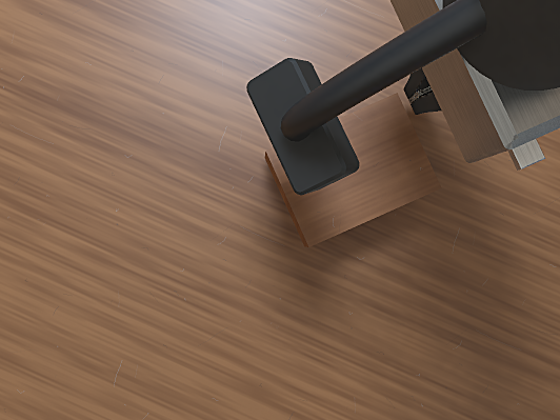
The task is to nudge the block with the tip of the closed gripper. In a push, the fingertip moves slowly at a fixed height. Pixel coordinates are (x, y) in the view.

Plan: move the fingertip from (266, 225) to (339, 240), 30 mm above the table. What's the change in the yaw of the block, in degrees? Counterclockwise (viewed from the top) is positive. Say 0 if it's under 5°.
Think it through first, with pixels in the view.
In the view, it goes mostly right.
The center of mass is at (349, 172).
The push's line passes below the center of mass.
Pushing right, below the center of mass, turns it counterclockwise.
Answer: 26
